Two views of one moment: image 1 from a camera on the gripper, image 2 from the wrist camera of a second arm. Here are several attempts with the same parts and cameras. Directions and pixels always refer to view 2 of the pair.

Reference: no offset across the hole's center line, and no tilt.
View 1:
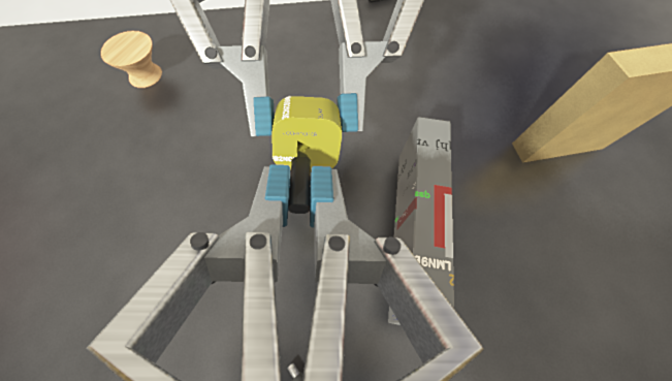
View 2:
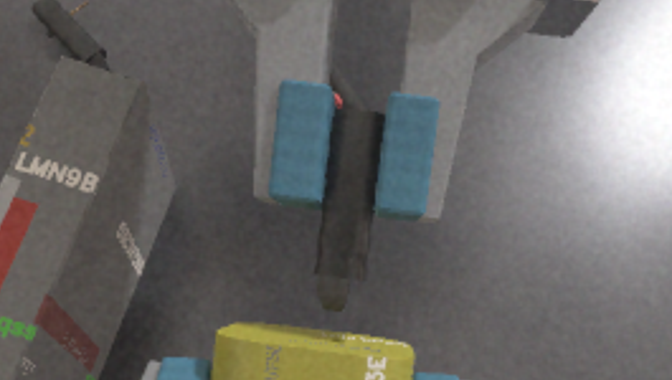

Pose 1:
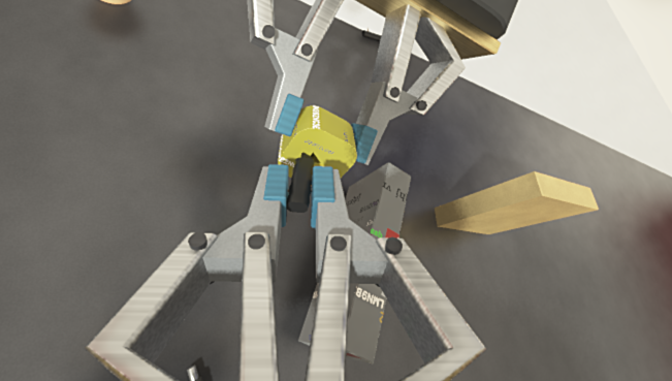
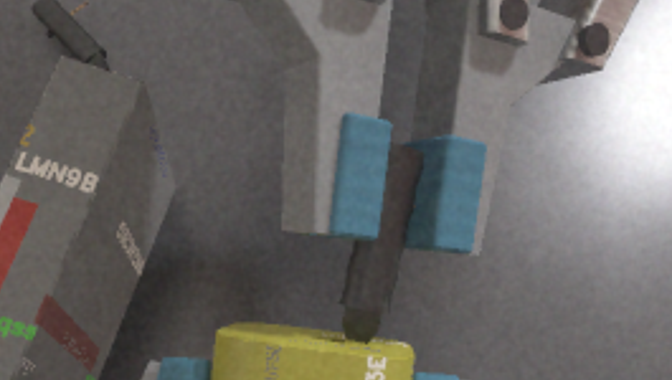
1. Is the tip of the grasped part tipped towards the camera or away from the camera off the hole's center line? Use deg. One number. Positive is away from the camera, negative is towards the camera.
0
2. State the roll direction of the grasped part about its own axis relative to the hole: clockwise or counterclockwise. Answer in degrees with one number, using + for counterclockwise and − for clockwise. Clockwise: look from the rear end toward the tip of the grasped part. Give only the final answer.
28
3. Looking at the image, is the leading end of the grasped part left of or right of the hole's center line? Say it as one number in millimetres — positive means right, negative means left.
3.6
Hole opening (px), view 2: [332, 339]

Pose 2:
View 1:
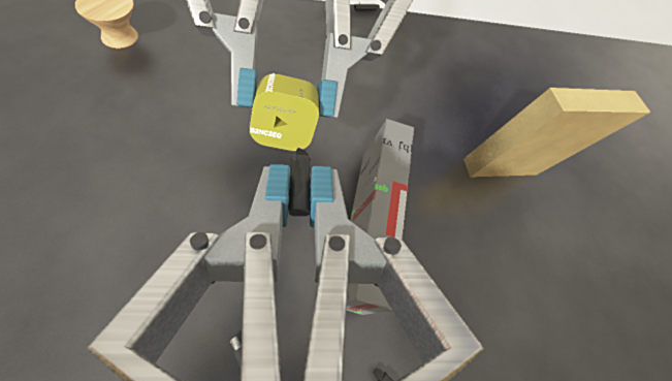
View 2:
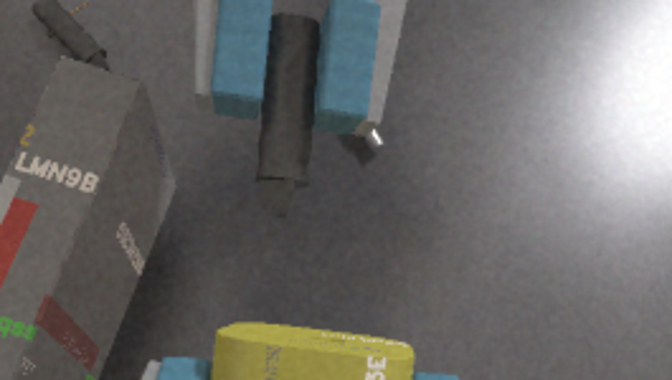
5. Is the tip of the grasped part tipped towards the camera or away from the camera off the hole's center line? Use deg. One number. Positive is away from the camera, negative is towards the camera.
-9
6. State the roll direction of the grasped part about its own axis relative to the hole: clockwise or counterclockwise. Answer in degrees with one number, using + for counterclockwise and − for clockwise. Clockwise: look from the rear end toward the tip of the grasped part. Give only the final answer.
11
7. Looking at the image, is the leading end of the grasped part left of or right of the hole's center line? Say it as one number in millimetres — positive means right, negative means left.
-9.6
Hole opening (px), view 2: [332, 339]

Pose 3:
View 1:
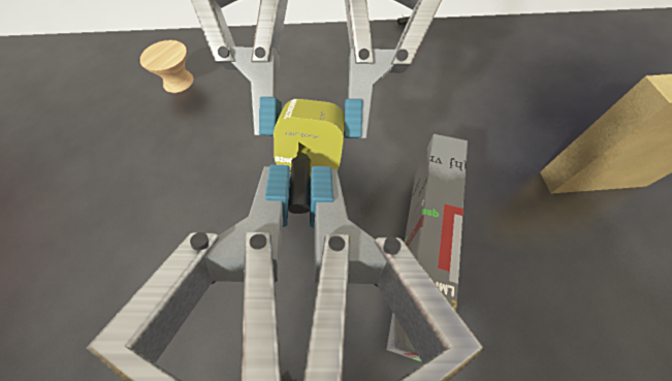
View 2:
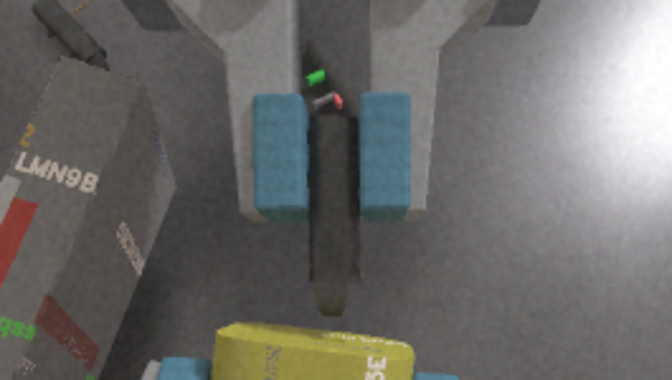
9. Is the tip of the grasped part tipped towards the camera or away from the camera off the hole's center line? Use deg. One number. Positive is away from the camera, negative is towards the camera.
-4
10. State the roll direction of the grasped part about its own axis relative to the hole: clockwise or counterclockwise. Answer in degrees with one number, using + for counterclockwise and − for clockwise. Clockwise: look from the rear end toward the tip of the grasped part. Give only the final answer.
6
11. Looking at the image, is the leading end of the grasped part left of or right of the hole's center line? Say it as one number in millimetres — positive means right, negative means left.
0.0
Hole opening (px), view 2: [332, 339]

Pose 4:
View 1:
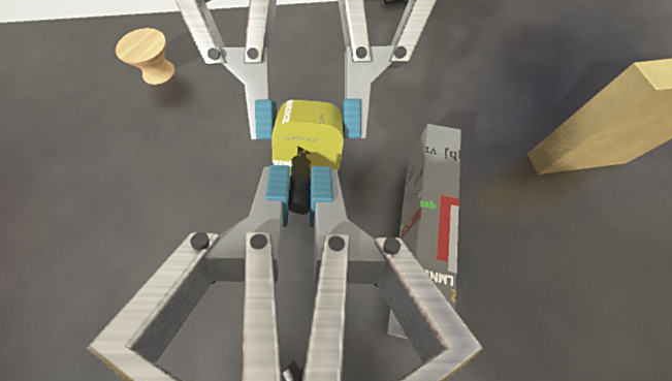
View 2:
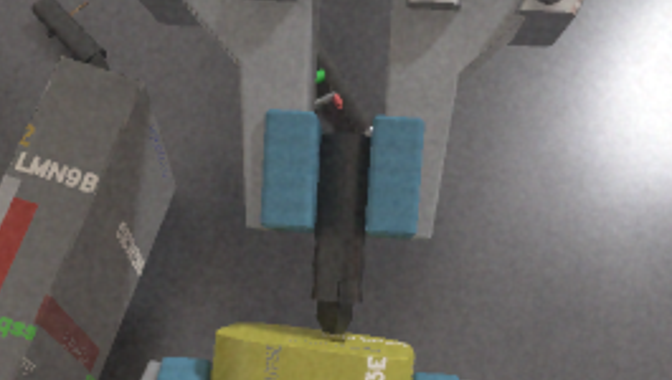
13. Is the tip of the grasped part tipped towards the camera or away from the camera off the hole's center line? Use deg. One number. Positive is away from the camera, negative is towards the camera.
0
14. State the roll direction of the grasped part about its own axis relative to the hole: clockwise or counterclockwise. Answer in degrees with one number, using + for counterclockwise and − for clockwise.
-22
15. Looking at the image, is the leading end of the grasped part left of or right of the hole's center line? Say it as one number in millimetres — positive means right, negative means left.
0.2
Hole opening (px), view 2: [332, 339]
